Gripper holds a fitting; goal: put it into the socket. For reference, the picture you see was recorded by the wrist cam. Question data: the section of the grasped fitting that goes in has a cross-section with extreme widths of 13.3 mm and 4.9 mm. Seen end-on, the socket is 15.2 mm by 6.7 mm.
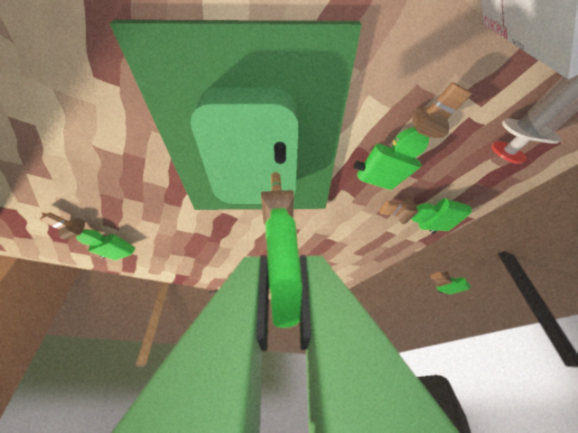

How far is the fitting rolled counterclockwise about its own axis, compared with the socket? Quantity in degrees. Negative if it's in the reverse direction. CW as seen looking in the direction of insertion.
-0.3

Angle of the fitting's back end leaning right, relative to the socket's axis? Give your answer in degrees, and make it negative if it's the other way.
+3.4

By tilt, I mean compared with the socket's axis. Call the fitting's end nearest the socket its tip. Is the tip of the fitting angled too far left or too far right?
Too far left

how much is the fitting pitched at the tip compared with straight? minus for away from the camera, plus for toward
-10.1°

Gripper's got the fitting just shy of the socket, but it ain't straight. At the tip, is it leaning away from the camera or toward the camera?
Away

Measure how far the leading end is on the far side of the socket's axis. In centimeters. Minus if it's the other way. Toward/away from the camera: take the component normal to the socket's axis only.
+0.39

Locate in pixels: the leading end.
[275, 182]

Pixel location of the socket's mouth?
[280, 153]

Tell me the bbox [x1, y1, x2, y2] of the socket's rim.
[273, 141, 286, 163]

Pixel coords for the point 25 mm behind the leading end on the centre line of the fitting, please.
[278, 215]

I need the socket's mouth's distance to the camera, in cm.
14.1 cm

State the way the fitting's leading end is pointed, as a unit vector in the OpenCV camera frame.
[-0.09, -0.67, 0.74]

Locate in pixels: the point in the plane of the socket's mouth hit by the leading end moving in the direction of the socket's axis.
[276, 158]
